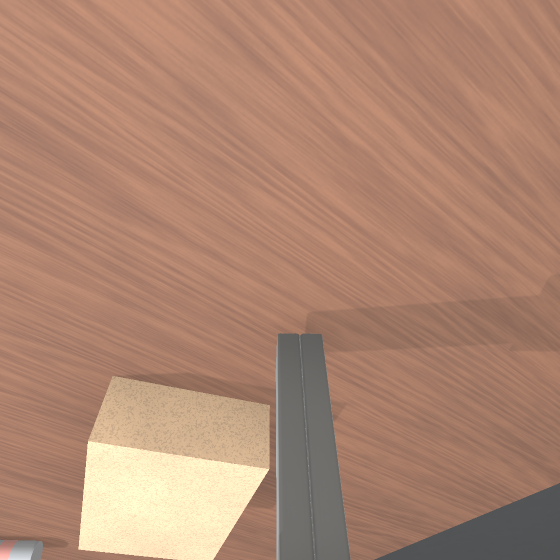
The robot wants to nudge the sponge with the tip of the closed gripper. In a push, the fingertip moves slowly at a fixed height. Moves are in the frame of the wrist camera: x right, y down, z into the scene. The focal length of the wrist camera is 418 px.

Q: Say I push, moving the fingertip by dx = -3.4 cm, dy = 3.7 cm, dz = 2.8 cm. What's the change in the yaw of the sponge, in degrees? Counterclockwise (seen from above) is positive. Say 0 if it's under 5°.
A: 0

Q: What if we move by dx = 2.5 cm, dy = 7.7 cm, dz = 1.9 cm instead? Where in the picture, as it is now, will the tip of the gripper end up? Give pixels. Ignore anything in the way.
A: [361, 542]

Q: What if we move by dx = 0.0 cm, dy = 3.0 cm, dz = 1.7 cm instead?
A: [296, 421]
